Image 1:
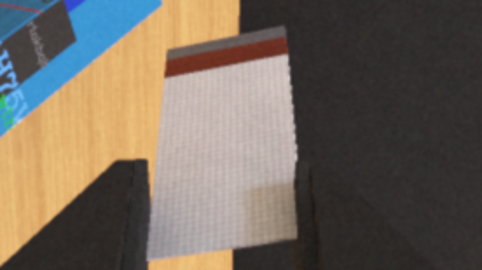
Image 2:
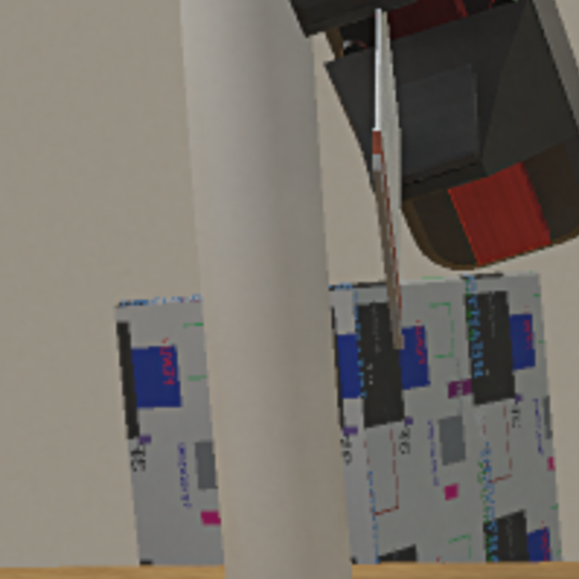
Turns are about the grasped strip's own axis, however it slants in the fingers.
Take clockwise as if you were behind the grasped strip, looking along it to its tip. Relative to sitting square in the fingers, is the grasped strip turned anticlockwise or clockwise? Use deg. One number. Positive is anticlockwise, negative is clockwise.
15
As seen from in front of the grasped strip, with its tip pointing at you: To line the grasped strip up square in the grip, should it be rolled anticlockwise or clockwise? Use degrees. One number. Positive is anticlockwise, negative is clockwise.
15
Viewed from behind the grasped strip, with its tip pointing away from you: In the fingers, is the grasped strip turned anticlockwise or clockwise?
Anticlockwise
